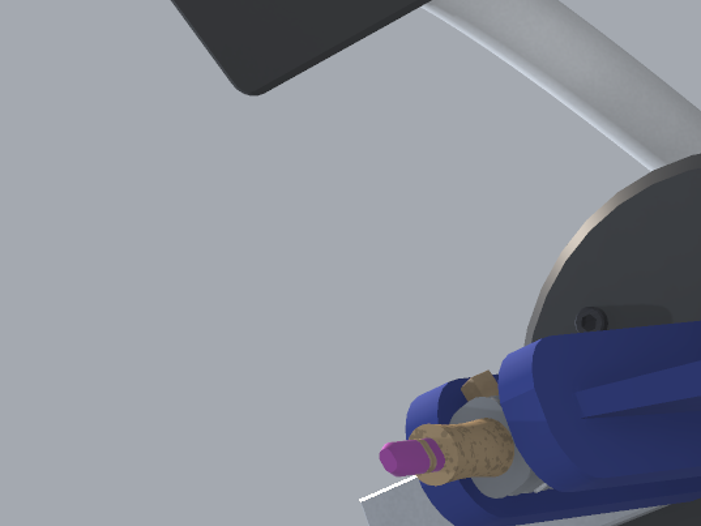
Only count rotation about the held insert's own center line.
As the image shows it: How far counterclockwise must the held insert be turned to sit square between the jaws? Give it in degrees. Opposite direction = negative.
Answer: -13
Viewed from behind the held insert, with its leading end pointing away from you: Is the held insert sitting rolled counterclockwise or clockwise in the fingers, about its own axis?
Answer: Clockwise
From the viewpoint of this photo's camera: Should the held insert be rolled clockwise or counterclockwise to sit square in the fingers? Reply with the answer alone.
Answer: Clockwise
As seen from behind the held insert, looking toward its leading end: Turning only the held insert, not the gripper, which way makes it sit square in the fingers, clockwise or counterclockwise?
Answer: Counterclockwise
